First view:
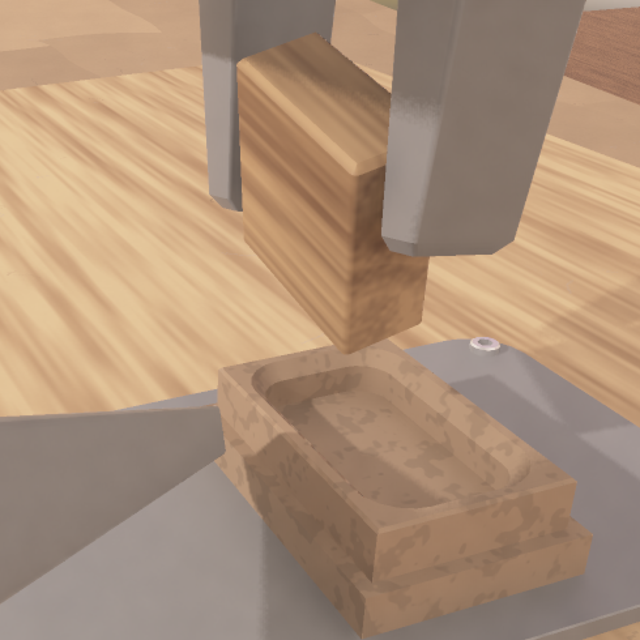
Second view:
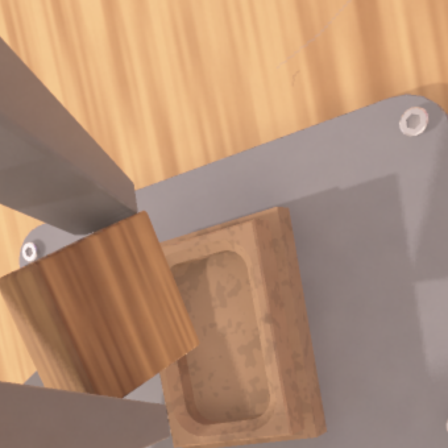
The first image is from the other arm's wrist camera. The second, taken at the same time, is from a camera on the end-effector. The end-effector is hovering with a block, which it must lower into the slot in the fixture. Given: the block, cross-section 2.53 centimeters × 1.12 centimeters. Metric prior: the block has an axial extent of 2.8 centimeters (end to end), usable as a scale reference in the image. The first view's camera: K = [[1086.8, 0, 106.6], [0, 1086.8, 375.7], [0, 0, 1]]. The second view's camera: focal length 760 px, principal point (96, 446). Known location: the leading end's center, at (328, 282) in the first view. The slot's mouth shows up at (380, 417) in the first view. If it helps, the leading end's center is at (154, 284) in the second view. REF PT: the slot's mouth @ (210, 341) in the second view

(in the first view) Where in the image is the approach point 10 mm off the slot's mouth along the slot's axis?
(388, 346)
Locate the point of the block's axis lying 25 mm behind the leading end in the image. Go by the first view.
(333, 119)
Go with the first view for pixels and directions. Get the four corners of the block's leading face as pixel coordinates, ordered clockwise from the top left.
(250, 243), (312, 219), (413, 325), (346, 354)
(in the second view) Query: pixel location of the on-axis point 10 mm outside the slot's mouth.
(185, 347)
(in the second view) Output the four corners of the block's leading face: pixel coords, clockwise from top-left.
(110, 229), (147, 213), (198, 339), (160, 348)
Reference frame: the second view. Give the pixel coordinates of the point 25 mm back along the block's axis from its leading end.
(60, 339)
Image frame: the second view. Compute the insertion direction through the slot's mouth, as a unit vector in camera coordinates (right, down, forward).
[0.58, -0.21, 0.78]
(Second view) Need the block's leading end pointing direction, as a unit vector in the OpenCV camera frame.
[0.65, -0.48, 0.59]
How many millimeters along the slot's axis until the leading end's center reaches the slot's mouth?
14 mm
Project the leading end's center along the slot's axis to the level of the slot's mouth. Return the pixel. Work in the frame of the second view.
(191, 281)
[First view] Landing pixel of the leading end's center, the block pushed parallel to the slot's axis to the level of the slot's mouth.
(321, 376)
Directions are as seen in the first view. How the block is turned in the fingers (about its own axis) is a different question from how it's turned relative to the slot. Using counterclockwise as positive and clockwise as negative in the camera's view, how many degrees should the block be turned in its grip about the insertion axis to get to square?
+5°
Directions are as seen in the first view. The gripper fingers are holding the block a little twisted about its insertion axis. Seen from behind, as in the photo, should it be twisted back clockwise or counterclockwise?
Counterclockwise
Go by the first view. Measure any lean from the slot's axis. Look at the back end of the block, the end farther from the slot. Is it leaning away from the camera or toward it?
Toward it
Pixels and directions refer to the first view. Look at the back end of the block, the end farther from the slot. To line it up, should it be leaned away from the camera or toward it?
Away
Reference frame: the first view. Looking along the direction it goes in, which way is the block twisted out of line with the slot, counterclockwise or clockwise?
It's twisted 3° counterclockwise out of line.
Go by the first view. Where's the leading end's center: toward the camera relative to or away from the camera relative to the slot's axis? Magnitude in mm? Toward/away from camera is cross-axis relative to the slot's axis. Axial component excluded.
away, 9 mm
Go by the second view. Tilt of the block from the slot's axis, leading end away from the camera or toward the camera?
toward
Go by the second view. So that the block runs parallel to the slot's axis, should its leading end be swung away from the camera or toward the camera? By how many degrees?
away, 11°
